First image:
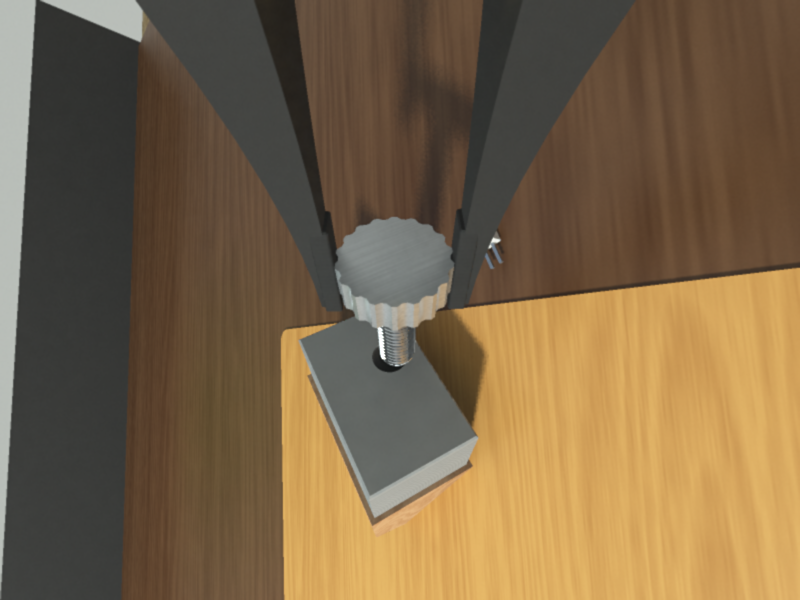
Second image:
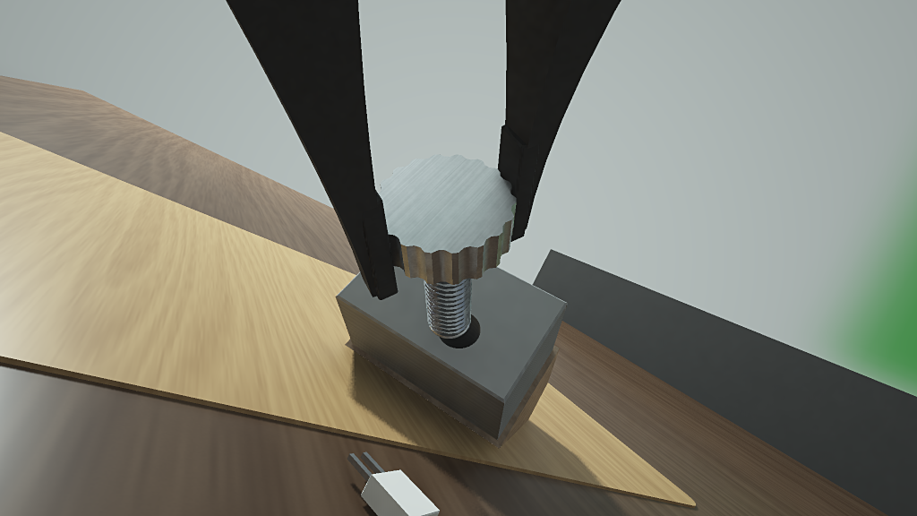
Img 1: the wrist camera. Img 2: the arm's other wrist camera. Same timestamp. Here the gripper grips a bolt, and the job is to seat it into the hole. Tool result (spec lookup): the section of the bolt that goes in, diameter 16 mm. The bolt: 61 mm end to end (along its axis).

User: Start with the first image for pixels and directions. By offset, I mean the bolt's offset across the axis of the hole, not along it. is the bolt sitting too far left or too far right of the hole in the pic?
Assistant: too far right
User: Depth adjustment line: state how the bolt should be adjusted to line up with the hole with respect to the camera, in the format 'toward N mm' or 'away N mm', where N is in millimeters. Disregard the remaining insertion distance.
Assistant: away 1.2 mm
